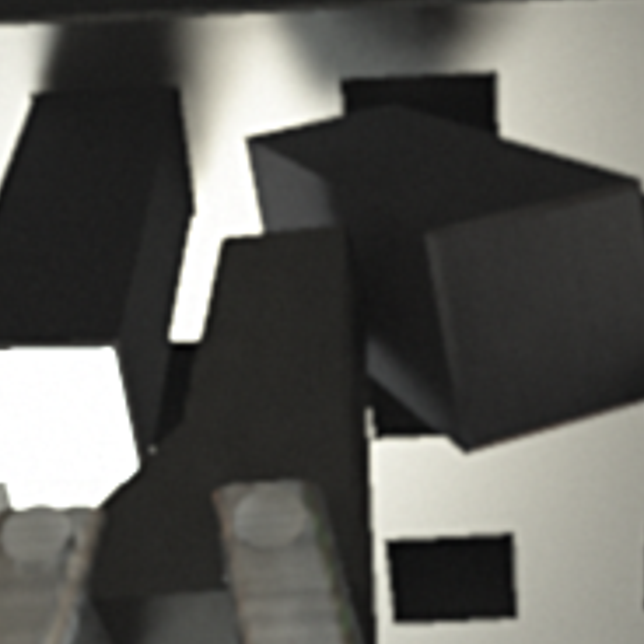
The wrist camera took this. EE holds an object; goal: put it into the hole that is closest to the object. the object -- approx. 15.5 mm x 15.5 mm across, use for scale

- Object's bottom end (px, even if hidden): (331, 195)
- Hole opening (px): (422, 142)
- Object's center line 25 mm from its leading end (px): (405, 236)
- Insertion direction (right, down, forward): [-0.06, -0.44, 0.90]
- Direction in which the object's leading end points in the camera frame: [-0.36, -0.03, 0.93]
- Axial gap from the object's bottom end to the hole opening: 11.3 mm
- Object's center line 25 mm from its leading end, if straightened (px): (321, 351)
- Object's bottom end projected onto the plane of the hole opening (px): (335, 136)
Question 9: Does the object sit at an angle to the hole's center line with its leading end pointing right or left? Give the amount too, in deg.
16° left
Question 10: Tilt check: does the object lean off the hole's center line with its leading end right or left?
Left
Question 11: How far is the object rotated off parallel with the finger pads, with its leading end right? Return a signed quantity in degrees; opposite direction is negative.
-19
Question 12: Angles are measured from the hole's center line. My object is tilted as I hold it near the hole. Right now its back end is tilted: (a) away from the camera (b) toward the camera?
b
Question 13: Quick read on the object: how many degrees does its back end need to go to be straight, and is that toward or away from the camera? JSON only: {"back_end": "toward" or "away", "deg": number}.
{"back_end": "away", "deg": 25}
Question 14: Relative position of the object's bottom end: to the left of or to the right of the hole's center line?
Left
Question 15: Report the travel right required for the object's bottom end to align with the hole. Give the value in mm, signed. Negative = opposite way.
+9.2
